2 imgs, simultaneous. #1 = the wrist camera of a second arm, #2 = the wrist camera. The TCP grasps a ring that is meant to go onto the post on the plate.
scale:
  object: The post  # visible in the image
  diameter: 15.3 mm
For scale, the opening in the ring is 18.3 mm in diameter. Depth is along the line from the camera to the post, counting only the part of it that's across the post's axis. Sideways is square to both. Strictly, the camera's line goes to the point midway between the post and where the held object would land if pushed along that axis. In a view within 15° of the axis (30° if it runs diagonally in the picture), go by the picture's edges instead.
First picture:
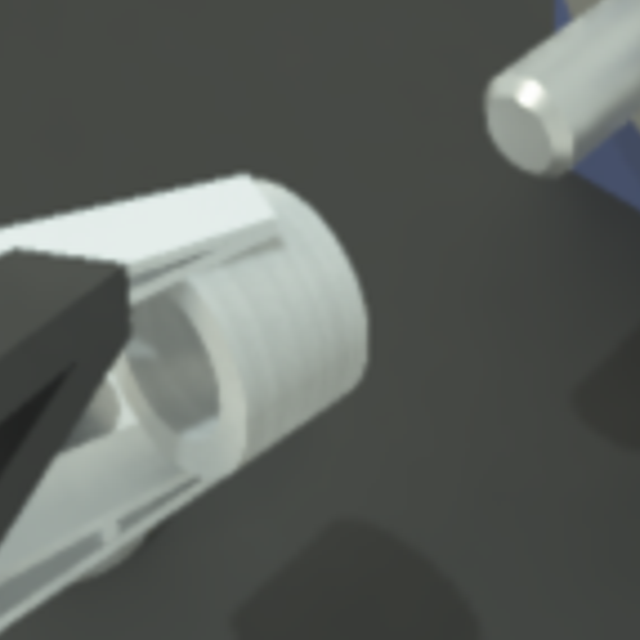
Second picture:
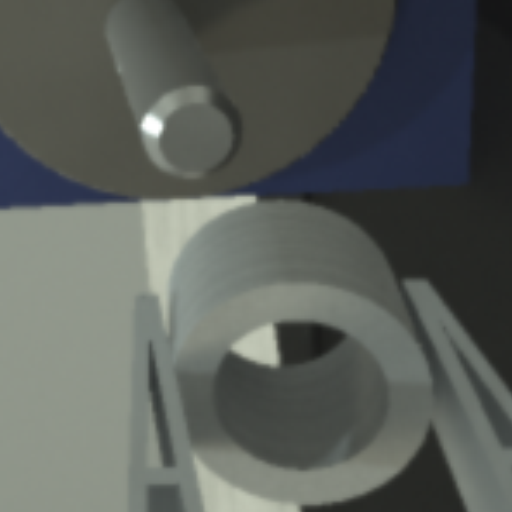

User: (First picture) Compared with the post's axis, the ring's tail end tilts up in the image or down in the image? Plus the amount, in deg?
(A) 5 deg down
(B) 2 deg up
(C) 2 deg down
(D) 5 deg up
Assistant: D
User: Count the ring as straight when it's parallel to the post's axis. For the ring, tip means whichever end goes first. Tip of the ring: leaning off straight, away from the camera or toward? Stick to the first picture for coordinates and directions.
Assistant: Away
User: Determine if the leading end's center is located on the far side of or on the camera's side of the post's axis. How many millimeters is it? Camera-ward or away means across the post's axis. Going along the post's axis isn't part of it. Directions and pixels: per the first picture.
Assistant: 6 mm to the far side
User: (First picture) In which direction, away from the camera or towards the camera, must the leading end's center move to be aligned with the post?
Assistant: Towards
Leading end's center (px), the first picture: (290, 288)
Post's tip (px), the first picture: (519, 133)
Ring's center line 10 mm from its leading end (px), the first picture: (225, 327)
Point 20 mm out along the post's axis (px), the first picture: (415, 214)
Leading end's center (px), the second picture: (280, 300)
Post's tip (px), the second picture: (195, 138)
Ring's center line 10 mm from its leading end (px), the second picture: (290, 349)
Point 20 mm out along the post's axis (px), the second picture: (223, 199)
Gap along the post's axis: 37 mm
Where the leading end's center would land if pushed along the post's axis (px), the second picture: (217, 167)
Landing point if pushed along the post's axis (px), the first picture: (490, 135)
